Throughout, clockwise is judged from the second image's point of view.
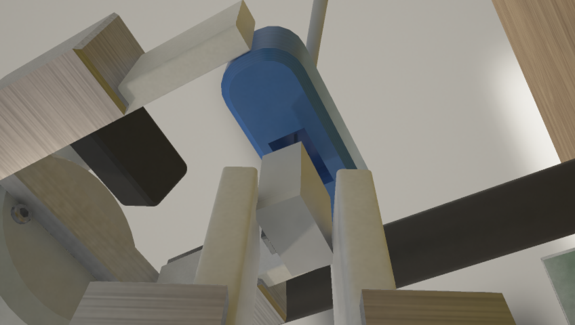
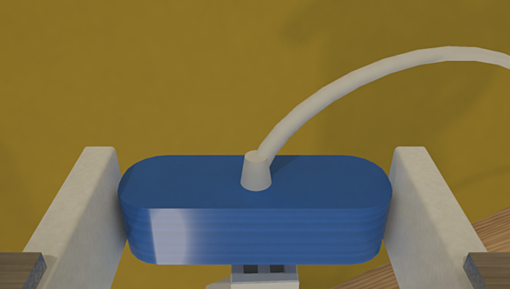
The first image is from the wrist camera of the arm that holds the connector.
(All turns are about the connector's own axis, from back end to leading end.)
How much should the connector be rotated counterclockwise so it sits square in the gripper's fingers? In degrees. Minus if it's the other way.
25
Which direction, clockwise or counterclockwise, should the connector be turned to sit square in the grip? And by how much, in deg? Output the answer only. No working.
25° counterclockwise
